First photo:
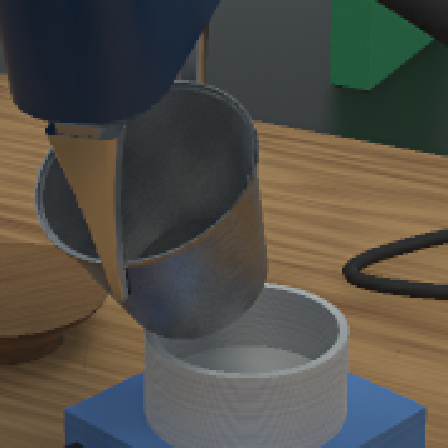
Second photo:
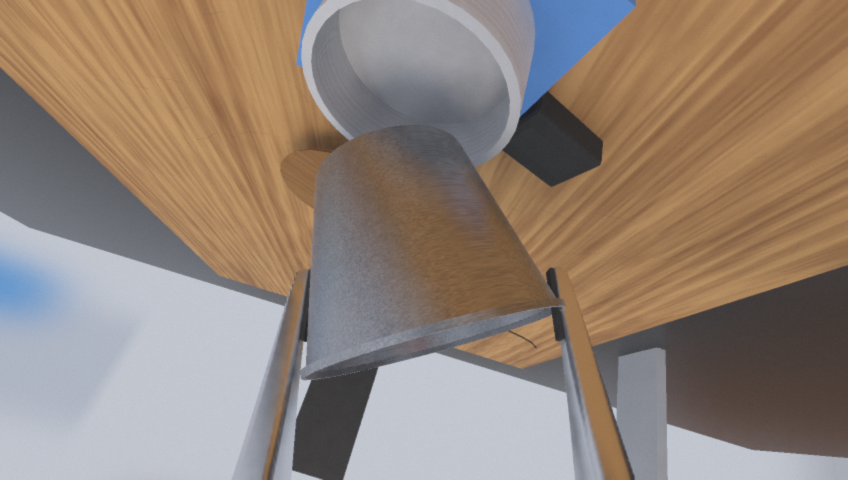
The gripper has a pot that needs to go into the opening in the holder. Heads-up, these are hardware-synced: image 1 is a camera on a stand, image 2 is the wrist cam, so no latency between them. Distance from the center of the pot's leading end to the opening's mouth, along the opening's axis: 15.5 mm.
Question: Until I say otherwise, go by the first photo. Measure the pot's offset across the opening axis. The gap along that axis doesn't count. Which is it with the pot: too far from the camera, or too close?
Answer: Too far from the camera, 9.0 mm.

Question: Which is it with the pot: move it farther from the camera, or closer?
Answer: Move it closer to the camera, 9.0 mm.

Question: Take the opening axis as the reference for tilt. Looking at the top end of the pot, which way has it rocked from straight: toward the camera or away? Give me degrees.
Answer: Toward the camera, 26°

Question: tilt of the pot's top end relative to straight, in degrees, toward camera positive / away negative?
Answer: +26°

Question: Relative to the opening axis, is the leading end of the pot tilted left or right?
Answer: right

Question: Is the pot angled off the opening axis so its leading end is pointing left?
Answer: no

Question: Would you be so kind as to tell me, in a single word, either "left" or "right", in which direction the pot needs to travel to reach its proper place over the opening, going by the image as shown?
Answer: right
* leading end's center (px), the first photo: (197, 276)
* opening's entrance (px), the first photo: (246, 327)
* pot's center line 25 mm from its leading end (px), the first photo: (176, 234)
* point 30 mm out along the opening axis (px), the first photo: (247, 250)
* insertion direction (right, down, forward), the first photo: [-0.01, 0.98, 0.22]
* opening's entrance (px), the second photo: (408, 101)
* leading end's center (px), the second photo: (391, 173)
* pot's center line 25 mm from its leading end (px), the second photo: (407, 236)
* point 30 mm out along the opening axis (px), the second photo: (379, 172)
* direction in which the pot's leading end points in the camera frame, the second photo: [-0.25, -0.91, 0.33]
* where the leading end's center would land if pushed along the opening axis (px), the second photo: (403, 141)
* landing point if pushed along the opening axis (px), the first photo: (196, 316)

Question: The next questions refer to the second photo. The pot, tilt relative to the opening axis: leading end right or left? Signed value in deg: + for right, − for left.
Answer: -31

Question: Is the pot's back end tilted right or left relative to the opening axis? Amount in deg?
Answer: right, 31°
